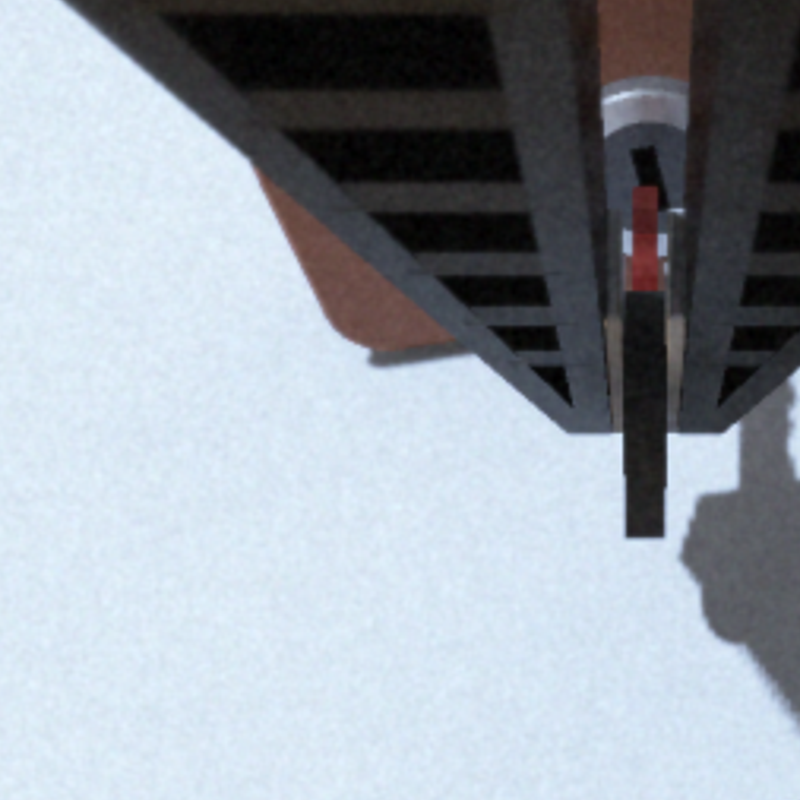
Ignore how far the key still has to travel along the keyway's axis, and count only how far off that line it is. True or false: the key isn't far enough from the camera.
True

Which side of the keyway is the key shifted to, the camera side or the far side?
The camera side, 3.1 mm.

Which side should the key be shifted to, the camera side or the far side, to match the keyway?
The far side, 3.1 mm.

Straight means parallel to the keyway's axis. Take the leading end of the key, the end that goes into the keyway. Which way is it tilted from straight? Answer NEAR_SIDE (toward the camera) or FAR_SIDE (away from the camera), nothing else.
NEAR_SIDE

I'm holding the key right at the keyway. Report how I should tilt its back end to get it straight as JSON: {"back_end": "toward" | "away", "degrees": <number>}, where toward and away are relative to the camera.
{"back_end": "toward", "degrees": 6.5}

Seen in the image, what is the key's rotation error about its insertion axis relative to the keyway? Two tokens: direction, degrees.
clockwise 13.4

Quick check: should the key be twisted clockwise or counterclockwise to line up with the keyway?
counterclockwise

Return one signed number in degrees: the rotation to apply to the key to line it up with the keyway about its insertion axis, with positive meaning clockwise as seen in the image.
-13.4

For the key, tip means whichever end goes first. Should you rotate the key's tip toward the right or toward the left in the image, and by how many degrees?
Toward the right, 3.0°

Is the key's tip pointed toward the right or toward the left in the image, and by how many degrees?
Toward the left, 3.0°
